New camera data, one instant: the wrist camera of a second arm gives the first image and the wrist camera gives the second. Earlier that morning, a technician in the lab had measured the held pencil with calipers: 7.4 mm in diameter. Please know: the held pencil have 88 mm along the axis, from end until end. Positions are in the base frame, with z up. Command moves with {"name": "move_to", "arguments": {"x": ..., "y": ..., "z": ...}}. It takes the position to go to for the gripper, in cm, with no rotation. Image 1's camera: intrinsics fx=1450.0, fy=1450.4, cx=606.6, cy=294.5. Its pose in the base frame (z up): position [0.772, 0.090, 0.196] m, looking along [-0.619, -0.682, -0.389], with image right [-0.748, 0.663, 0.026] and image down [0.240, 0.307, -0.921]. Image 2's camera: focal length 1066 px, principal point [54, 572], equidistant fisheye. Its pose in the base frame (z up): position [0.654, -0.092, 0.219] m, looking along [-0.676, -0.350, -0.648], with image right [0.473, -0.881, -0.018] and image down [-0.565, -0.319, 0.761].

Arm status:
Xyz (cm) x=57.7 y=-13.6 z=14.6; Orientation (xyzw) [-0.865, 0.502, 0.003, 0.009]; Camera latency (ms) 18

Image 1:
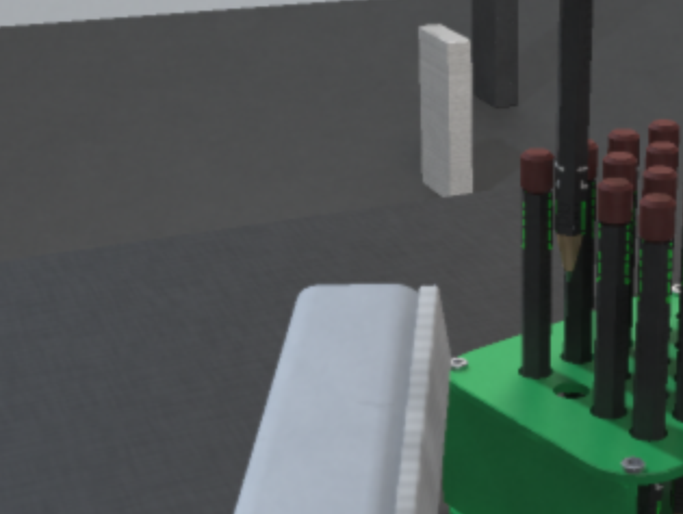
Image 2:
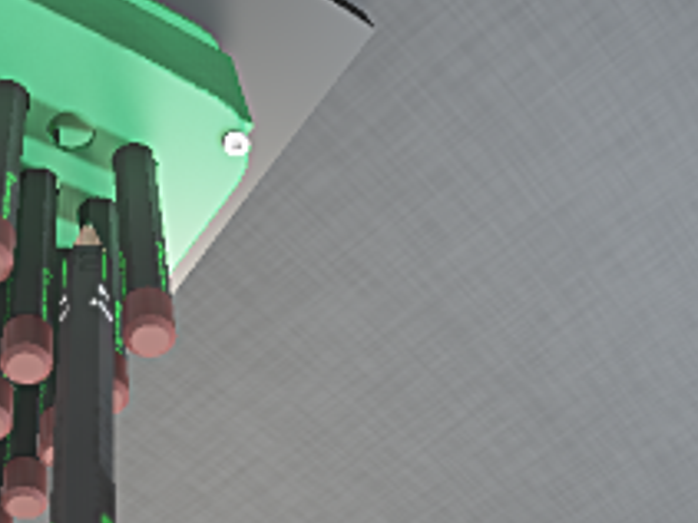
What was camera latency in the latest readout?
18 ms

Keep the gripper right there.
{"name": "move_to", "arguments": {"x": 57.7, "y": -13.6, "z": 14.6}}

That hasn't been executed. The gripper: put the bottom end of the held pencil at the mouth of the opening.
{"name": "move_to", "arguments": {"x": 57.9, "y": -13.2, "z": 12.1}}
